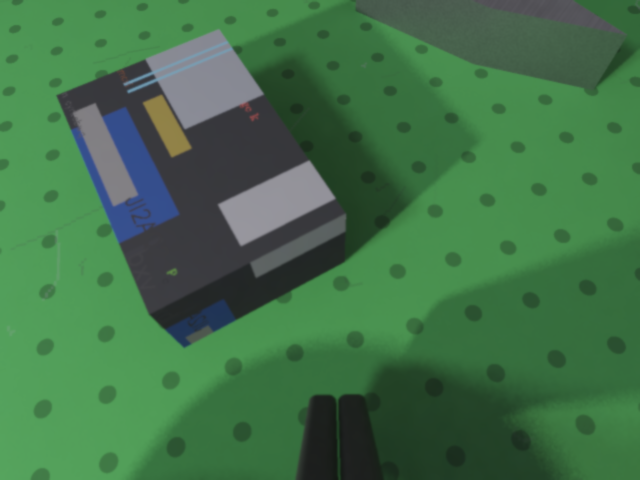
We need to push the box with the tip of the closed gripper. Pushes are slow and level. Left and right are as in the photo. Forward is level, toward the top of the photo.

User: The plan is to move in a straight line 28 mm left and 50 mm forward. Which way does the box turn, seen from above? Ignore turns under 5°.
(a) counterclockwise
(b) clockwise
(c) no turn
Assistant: c

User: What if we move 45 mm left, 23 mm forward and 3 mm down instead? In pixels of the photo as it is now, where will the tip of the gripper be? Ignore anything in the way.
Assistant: [143, 324]

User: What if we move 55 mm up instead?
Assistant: [336, 361]
